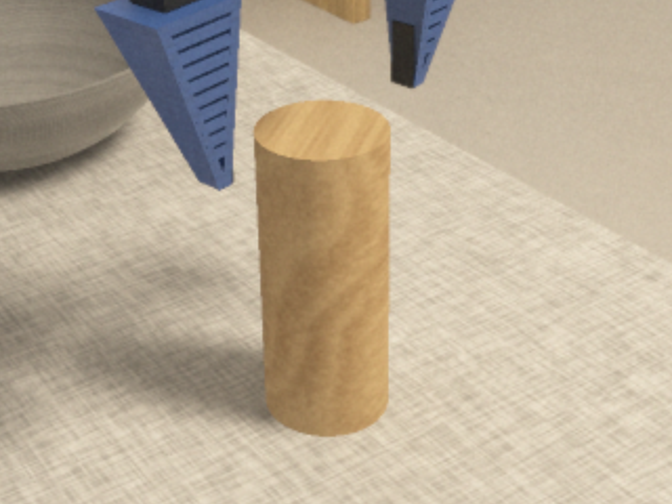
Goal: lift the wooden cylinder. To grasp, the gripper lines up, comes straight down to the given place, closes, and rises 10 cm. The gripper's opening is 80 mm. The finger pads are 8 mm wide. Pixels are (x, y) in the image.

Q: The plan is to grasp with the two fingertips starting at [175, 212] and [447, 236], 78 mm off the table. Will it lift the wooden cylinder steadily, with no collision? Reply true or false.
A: false
